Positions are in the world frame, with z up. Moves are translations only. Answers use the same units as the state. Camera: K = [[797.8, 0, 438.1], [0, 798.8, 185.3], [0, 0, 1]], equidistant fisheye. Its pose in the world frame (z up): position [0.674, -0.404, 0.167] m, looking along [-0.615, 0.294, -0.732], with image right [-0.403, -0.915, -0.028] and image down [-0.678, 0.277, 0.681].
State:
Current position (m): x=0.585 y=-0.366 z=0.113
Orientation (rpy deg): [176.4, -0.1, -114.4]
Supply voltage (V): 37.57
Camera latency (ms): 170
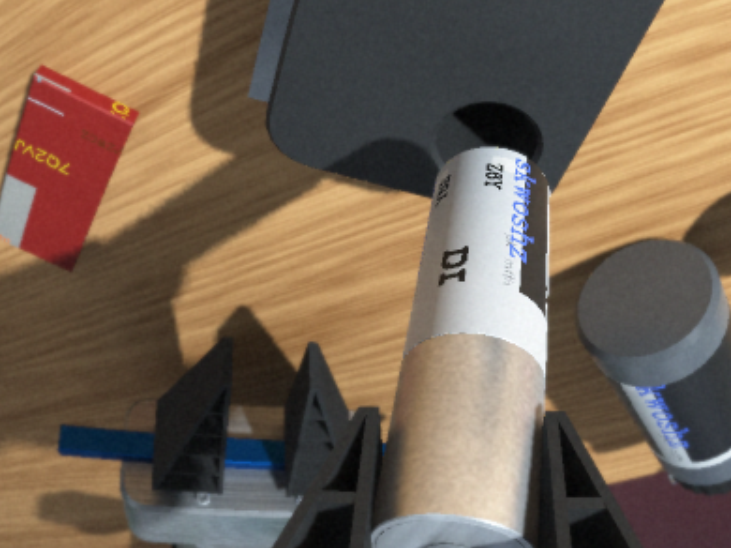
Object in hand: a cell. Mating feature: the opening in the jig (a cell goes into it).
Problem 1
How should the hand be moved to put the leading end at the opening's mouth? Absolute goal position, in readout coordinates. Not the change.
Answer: x=0.577 y=-0.362 z=0.090
